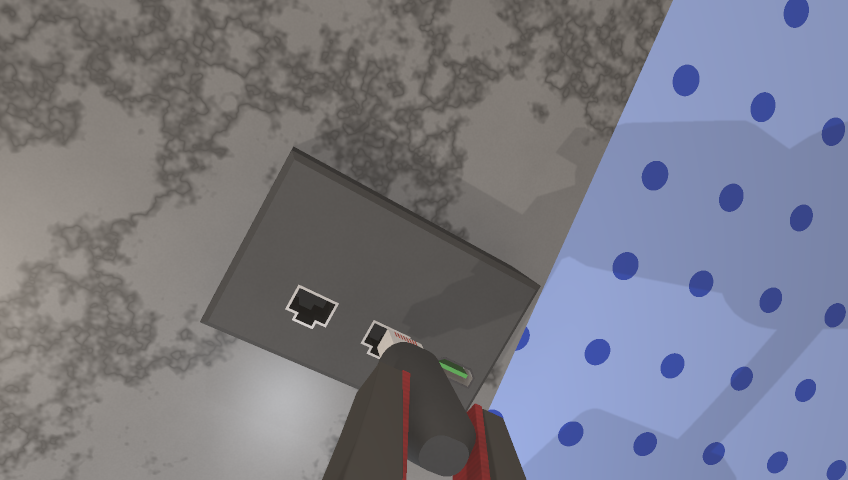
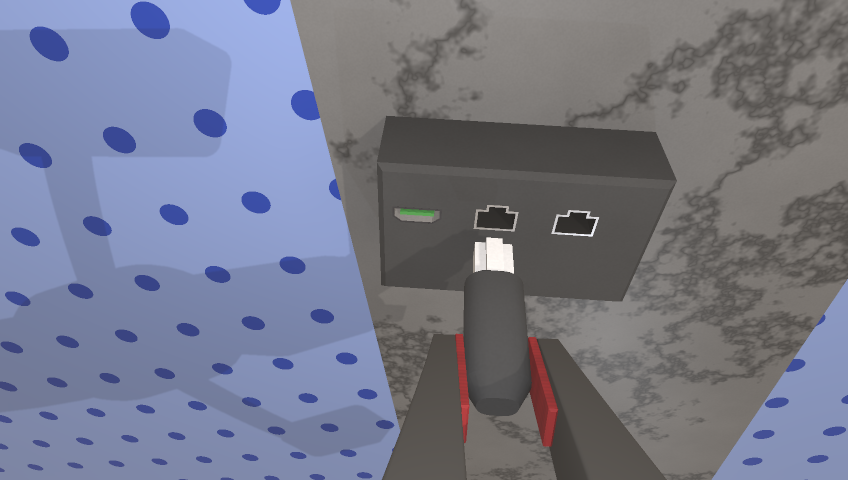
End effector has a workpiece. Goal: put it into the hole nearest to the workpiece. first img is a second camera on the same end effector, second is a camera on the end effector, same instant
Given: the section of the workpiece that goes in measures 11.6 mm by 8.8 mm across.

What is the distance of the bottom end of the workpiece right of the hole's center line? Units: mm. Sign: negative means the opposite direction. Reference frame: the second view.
-2
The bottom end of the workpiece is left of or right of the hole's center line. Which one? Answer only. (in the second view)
left
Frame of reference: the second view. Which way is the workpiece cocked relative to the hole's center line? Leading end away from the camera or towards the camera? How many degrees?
1° away
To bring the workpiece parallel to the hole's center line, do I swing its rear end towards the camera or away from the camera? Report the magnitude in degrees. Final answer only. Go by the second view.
1° away
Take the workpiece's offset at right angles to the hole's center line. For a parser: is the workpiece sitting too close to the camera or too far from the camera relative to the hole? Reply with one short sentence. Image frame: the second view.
It is too far from the camera.
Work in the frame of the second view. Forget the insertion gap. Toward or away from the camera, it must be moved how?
Toward the camera
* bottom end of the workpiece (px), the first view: (399, 345)
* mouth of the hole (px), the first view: (385, 340)
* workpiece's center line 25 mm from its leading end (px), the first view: (415, 385)
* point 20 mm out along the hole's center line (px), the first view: (396, 367)
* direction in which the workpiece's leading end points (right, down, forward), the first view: [-0.21, -0.22, 0.95]
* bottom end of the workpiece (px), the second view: (492, 250)
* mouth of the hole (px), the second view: (495, 220)
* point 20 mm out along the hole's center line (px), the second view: (497, 265)
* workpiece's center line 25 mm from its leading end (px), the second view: (494, 311)
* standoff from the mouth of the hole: 10 mm
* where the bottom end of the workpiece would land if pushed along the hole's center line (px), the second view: (491, 227)
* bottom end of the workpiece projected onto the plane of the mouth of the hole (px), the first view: (393, 332)
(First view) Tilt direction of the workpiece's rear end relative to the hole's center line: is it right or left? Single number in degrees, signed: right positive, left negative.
-1
